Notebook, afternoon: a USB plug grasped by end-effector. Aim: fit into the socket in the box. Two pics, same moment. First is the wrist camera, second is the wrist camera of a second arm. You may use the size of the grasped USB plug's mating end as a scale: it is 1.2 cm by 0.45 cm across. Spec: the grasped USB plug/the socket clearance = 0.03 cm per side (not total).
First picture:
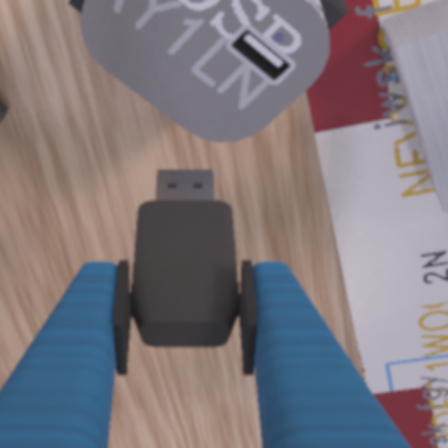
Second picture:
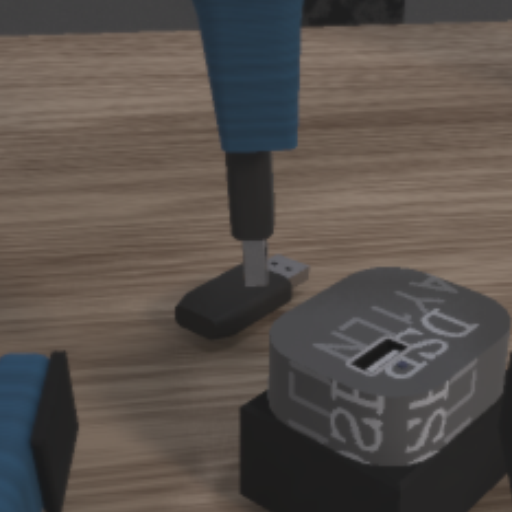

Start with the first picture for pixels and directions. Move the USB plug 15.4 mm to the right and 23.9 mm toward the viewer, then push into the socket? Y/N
No. Swing the USB plug's rear end 2.8° to the left and 3.6° toward the viewer, pivoting on its leading end. Twist it 40.0° clockwise, as seen from its rear end. Then make that move, and push it straight in.
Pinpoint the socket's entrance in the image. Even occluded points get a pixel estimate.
[260, 55]
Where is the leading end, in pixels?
[185, 177]
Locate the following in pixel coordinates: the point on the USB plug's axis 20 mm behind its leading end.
[185, 242]
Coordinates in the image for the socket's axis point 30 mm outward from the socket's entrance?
[267, 131]
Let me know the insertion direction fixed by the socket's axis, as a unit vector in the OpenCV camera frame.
[0.05, -0.54, 0.84]
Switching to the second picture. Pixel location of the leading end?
[256, 271]
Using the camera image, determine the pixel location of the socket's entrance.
[379, 355]
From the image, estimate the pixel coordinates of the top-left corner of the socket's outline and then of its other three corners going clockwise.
[349, 364], [387, 338], [408, 347], [371, 373]
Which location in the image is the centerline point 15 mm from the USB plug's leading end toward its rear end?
[252, 205]
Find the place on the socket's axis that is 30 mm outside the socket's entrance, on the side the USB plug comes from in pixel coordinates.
[388, 214]
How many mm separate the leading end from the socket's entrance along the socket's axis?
9.9 mm
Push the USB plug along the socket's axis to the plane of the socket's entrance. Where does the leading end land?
[256, 314]
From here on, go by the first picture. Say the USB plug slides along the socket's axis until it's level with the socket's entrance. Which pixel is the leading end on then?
[187, 151]
